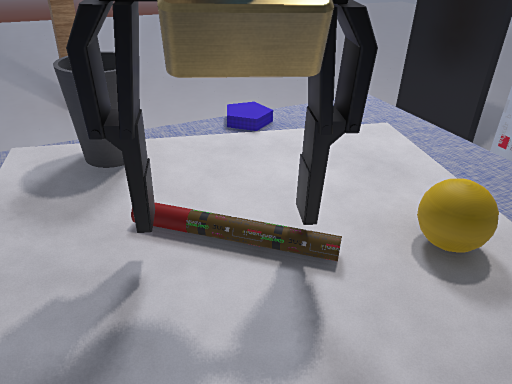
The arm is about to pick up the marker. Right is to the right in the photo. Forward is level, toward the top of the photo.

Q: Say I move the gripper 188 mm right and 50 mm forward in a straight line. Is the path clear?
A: No
